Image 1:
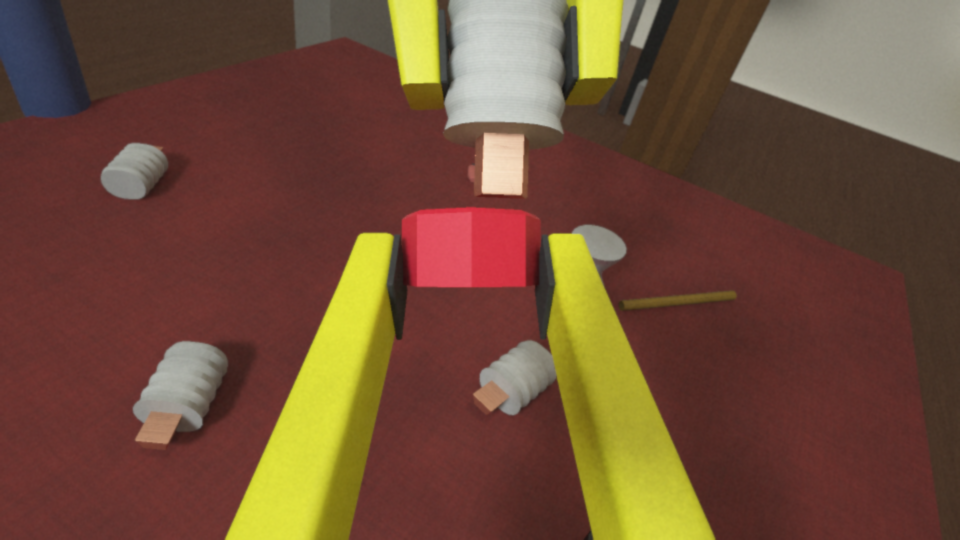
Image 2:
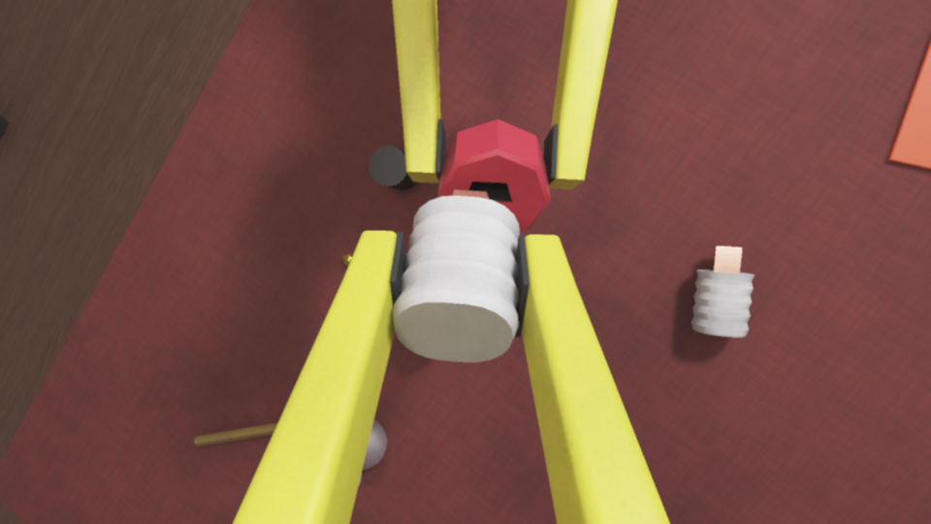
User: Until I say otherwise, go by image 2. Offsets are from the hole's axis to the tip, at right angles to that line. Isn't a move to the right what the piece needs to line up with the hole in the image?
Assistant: Yes
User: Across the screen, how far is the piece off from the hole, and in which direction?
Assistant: 6 mm to the left
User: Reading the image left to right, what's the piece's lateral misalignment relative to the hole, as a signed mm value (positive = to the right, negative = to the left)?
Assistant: -6 mm
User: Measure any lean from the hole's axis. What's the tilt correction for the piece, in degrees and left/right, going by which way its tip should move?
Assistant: 2° left
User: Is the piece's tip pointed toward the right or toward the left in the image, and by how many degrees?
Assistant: Toward the right, 2°
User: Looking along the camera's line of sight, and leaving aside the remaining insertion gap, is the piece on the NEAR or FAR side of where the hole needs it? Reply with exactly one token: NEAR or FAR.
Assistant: NEAR
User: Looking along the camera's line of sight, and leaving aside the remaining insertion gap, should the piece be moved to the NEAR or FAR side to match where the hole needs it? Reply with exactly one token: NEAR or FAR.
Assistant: FAR
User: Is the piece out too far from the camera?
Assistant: No
